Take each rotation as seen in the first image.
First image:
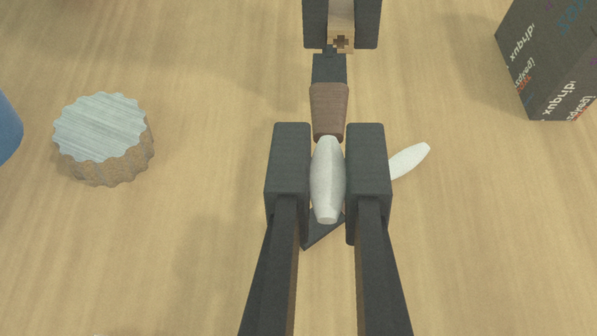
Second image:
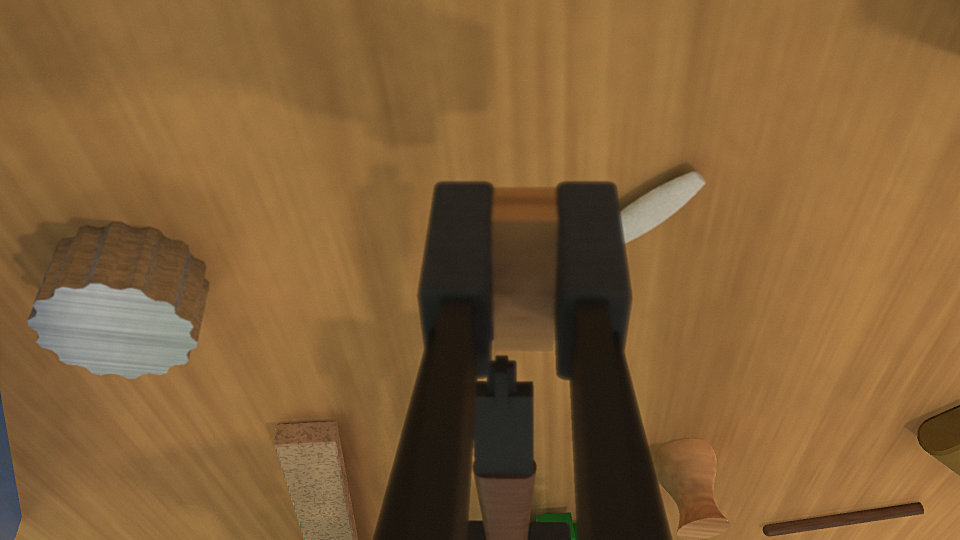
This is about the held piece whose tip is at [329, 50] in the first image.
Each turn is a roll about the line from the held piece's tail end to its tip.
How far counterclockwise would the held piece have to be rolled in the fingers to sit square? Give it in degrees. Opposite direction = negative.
0
